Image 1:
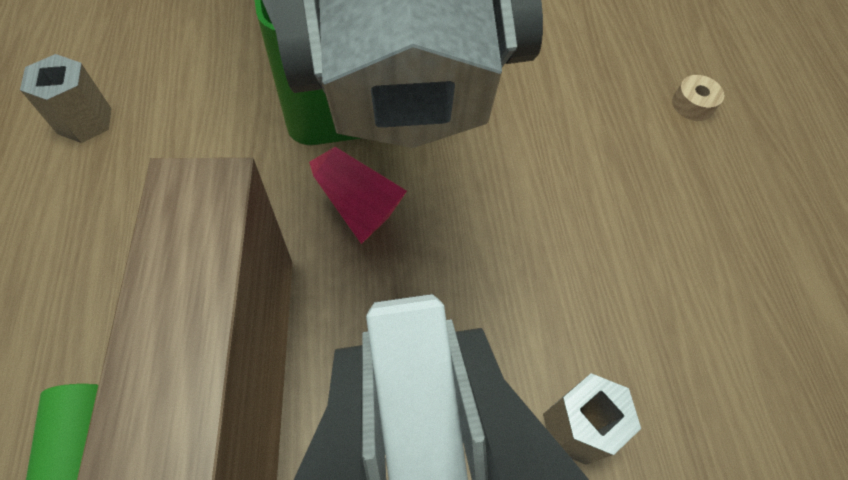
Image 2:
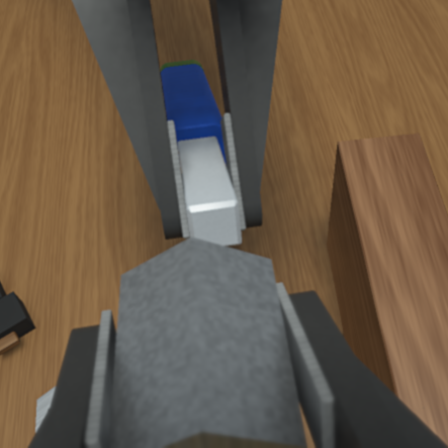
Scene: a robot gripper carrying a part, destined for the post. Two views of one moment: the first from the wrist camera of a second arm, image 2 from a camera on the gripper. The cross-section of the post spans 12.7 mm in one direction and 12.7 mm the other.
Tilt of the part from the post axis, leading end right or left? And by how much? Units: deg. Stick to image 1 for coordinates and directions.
Left, 3.1 degrees
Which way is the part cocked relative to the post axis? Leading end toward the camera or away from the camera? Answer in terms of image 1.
Toward
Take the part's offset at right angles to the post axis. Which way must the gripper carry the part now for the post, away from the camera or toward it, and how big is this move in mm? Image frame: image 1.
Away from the camera, 4.0 mm.
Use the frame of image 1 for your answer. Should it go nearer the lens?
No
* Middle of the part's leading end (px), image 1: (413, 105)
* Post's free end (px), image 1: (403, 301)
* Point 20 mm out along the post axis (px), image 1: (388, 185)
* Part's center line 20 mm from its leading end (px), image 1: (404, 3)
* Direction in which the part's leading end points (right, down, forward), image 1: [0.08, 0.96, -0.27]
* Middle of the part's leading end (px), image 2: (200, 293)
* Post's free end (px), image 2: (215, 228)
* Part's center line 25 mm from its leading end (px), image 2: (208, 418)
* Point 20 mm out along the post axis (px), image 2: (225, 272)
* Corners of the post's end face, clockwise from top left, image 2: (190, 212), (234, 205), (238, 243), (196, 250)
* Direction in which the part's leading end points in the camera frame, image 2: [-0.08, -0.68, 0.73]
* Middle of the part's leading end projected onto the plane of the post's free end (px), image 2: (189, 216)
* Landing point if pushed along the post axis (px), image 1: (439, 298)
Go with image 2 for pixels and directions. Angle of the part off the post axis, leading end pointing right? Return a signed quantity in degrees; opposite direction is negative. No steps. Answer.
+4.4
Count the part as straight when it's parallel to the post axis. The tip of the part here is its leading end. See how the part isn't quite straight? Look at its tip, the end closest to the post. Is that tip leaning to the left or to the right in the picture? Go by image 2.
Right
